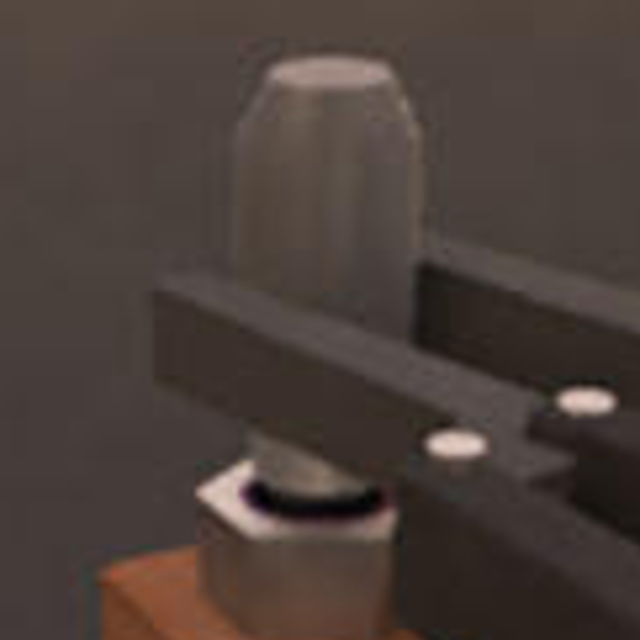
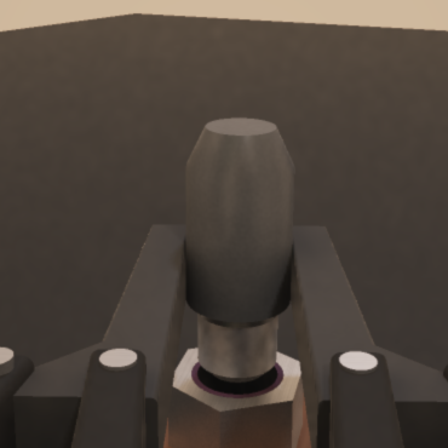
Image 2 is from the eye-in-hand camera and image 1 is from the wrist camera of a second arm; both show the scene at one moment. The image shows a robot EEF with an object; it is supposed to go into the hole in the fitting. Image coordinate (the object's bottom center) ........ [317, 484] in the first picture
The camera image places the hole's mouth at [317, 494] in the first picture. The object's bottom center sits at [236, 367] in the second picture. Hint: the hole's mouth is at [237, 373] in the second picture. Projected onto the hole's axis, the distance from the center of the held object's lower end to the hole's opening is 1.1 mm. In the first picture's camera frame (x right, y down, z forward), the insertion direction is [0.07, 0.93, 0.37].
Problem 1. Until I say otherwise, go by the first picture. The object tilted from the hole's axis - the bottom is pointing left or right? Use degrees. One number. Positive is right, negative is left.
-1
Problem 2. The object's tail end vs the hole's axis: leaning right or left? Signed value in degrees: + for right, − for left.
1
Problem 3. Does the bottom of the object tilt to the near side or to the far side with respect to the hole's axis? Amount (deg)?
far side, 1 degree
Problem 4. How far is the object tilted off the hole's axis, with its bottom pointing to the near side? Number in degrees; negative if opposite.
-1
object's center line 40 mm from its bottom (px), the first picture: [328, 131]
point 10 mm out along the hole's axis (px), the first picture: [318, 409]
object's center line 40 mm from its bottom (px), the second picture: [240, 160]
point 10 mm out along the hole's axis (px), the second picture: [237, 323]
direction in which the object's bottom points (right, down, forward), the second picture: [-0.01, 0.97, 0.24]
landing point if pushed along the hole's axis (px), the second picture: [236, 373]
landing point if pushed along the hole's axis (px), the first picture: [317, 494]
